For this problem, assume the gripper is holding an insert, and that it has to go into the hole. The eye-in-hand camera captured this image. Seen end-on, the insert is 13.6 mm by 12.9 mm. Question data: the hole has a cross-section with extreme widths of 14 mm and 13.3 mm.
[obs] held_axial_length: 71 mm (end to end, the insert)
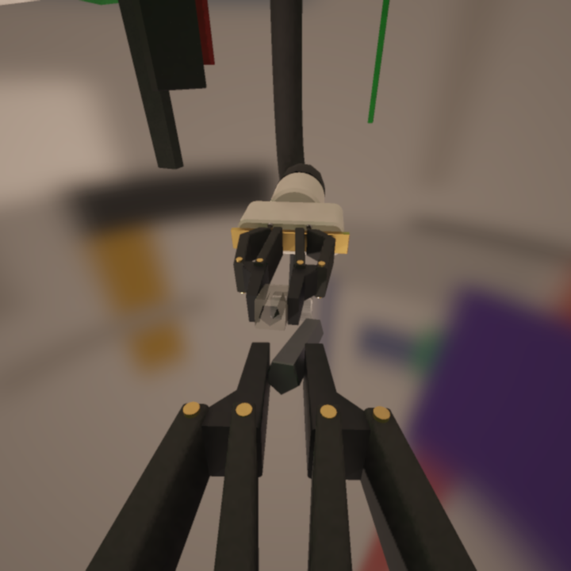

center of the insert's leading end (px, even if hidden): [312, 328]
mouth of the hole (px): [269, 315]
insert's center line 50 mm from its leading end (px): [294, 357]
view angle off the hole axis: 25°
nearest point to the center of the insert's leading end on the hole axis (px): [269, 316]
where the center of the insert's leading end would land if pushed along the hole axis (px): [312, 327]

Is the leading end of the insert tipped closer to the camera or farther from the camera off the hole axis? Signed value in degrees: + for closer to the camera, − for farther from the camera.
-9

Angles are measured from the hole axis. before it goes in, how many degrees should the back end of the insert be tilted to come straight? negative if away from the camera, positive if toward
-9°

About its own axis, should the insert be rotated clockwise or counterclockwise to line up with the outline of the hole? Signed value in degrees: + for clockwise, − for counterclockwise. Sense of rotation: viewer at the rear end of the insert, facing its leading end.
0

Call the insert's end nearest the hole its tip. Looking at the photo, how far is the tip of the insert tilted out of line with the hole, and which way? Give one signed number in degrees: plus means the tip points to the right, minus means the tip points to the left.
10°

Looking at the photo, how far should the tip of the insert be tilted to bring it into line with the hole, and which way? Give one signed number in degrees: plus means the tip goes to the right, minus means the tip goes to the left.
-10°
